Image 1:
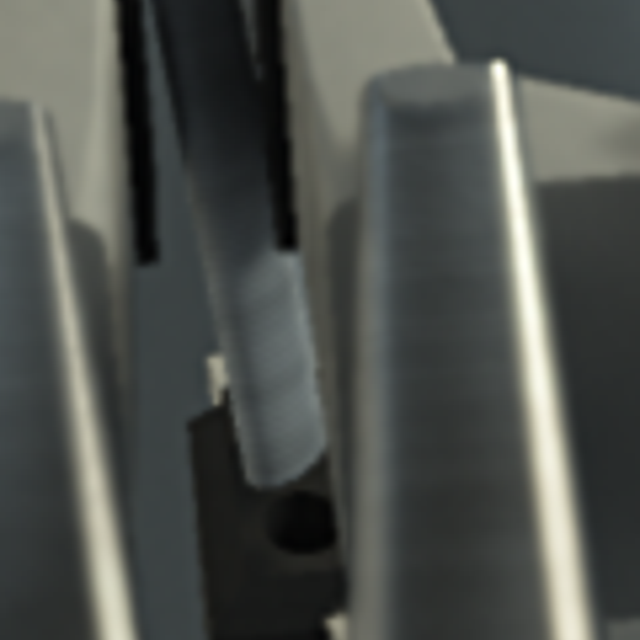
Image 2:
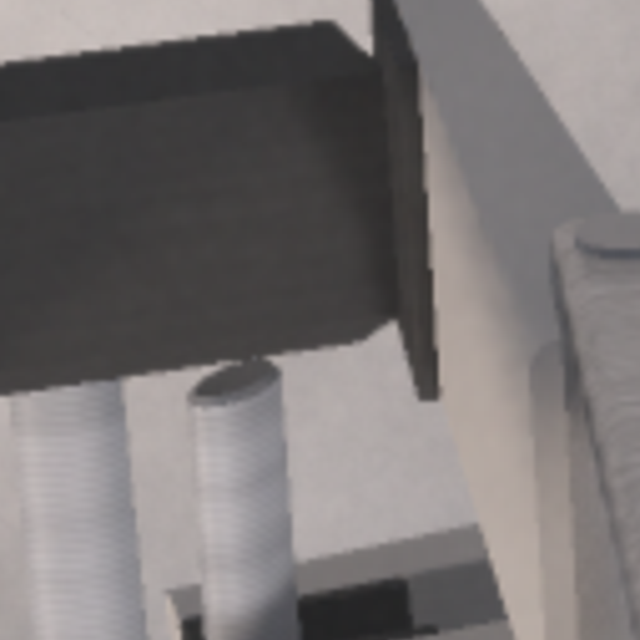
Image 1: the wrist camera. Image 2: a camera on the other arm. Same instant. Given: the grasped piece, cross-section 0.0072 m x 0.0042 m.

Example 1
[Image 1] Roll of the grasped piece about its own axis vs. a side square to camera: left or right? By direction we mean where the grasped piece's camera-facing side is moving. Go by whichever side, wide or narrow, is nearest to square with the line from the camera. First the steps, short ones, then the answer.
Across its leading end, its midline runs from (265, 461) to (311, 465)
Square to the camera, that would run from (262, 468) to (313, 457)
So it's rolled about 32° left
So: Left
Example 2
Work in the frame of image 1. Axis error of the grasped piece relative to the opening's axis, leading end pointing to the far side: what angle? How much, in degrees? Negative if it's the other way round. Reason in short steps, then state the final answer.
If it were straight, the grasped piece would be seen about 63° from end-on
It's seen about 63° from end-on
Its back end leans 63 - 63 = 0°
So: 0
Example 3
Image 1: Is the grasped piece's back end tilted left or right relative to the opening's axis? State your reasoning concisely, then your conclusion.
Leading end at (288, 463)
20 mm back along its center line: (227, 157)
If it were straight, that would be at (265, 151)
The difference has a component of 38.4 px left
At about 17.02 px/mm, that's 38.4 / 17.02 = 2.3 mm
Its back end leans asin(2.3 / 20) = 7° that way, so its leading end points right
So: Left
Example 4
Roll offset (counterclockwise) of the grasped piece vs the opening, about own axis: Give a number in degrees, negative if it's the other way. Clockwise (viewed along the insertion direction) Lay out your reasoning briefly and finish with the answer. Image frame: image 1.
Across its leading end, its midline runs from (265, 461) to (311, 465)
Matched to the opening, that would run from (262, 468) to (313, 458)
So it's rolled about 32° clockwise
So: -32
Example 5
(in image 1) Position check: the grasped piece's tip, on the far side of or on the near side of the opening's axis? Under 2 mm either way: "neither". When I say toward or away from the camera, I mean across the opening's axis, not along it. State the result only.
neither
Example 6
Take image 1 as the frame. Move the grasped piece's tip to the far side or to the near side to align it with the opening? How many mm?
Near side, 1.2 mm
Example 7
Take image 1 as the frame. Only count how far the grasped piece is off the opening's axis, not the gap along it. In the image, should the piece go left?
No
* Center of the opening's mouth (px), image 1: (303, 522)
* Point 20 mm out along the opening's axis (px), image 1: (280, 211)
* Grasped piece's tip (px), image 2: (233, 377)
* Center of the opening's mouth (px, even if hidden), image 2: (249, 327)
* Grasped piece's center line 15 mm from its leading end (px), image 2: (249, 590)
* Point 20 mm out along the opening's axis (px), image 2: (276, 628)
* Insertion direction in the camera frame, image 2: [-0.09, -0.98, -0.15]
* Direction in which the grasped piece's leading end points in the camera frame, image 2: [-0.07, -0.96, -0.26]
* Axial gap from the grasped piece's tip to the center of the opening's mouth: 3.3 mm
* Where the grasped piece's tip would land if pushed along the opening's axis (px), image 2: (229, 326)
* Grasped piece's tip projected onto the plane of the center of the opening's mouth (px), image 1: (291, 513)
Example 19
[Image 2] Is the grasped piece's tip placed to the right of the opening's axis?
No
